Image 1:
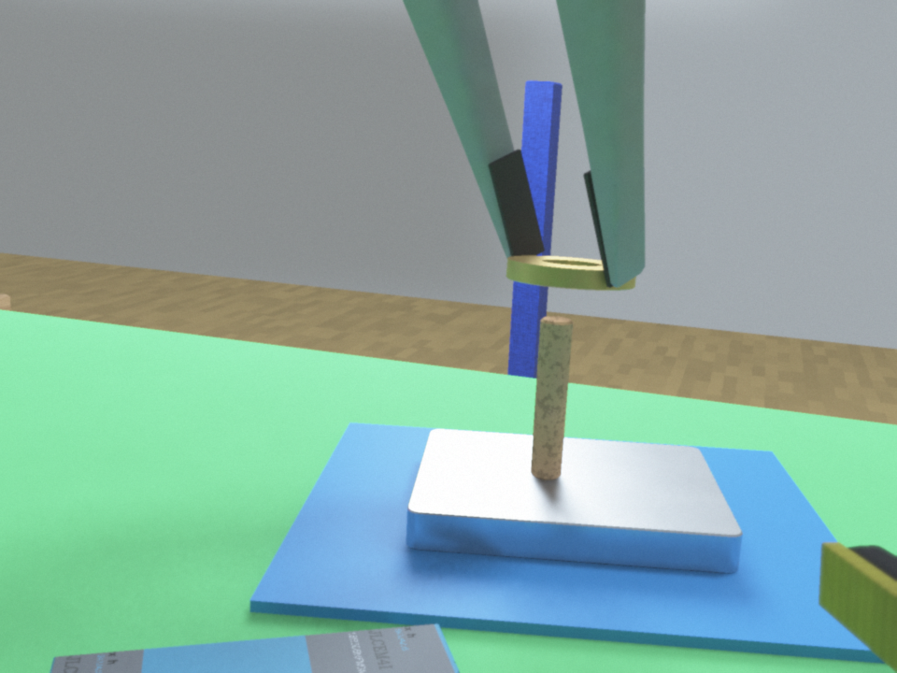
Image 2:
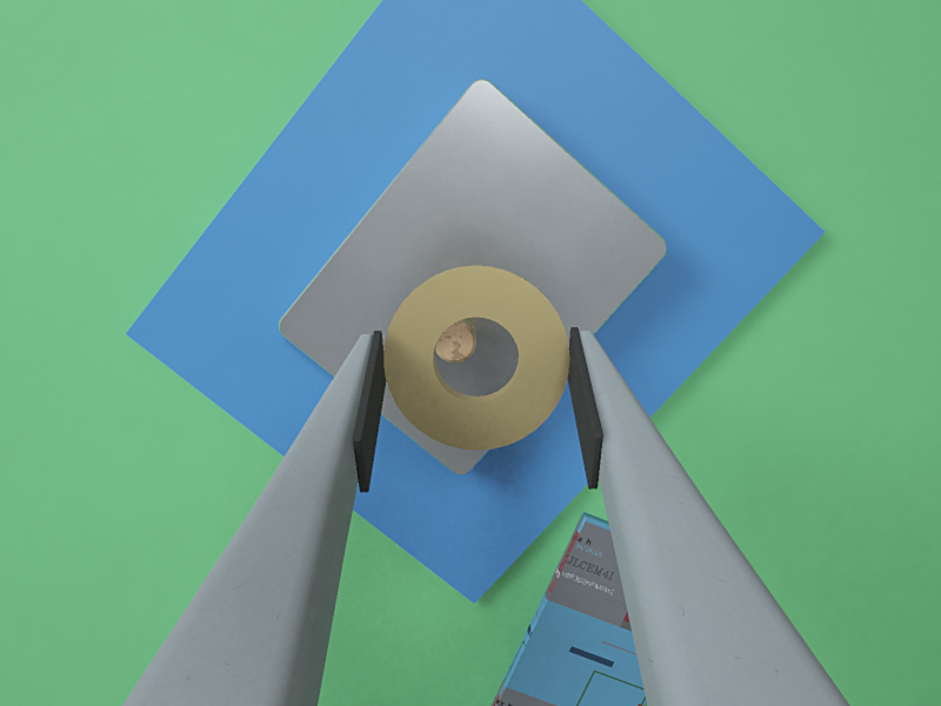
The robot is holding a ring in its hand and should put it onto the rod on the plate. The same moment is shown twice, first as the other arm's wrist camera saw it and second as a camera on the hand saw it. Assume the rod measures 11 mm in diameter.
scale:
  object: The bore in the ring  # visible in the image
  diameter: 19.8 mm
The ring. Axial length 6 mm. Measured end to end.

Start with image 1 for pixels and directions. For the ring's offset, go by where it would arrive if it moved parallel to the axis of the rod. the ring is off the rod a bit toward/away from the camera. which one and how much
toward, 4 mm

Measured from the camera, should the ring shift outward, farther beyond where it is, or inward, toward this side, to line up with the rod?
Outward

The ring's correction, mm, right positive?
-3 mm

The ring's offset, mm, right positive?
3 mm

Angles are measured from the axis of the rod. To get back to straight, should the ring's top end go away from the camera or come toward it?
Toward

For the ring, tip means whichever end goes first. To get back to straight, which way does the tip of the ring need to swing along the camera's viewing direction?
Away from the camera
